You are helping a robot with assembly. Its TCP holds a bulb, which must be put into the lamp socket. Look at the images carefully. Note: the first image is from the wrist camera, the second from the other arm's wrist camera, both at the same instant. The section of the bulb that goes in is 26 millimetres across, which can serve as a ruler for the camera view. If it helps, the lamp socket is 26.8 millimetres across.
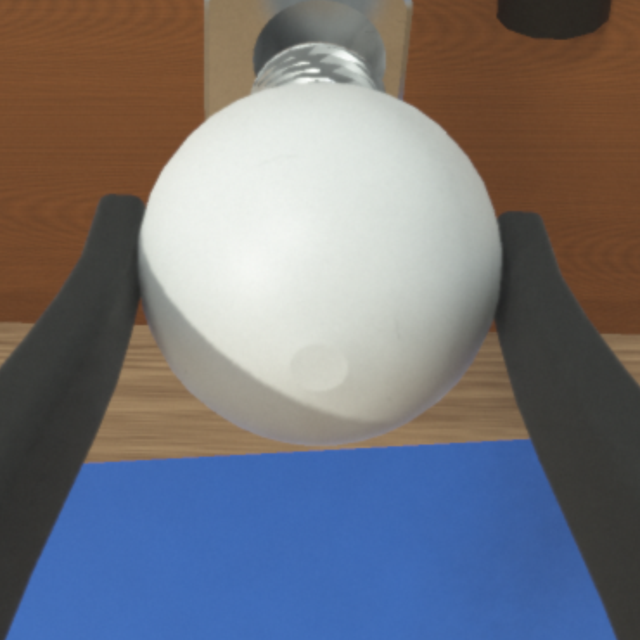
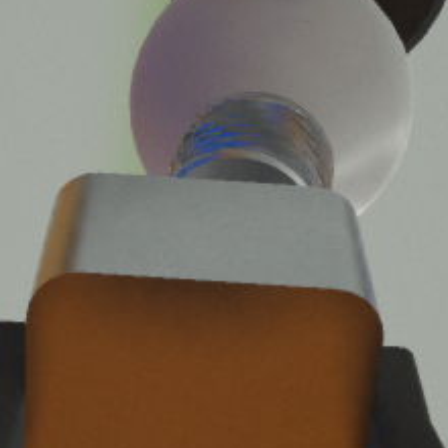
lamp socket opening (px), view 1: (319, 62)
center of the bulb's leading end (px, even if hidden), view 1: (317, 105)
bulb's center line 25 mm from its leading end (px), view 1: (317, 165)
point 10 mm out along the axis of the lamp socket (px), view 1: (318, 86)
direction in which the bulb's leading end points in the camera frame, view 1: [0.04, -0.52, 0.85]
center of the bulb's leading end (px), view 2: (238, 232)
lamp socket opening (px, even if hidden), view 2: (216, 301)
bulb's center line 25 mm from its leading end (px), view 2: (253, 170)
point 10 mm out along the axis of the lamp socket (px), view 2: (215, 269)
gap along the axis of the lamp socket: 23 mm
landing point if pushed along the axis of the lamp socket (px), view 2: (241, 302)
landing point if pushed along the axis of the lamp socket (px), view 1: (319, 46)
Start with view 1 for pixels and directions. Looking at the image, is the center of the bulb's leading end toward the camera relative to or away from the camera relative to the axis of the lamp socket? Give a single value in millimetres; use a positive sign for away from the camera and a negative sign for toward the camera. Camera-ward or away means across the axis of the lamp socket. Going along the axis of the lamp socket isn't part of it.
-3
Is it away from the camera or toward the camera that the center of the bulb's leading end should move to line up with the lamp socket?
away
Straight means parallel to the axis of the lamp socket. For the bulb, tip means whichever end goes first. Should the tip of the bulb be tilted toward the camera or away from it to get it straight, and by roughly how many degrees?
Toward the camera, 7°
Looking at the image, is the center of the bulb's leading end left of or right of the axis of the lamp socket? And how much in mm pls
0 mm
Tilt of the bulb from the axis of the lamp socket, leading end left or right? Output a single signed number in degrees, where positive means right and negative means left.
-1
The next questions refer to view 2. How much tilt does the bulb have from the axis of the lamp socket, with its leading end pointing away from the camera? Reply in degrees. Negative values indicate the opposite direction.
0
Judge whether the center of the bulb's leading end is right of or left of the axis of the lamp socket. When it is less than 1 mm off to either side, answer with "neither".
right
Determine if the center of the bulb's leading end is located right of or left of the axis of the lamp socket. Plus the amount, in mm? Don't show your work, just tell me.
3 mm right
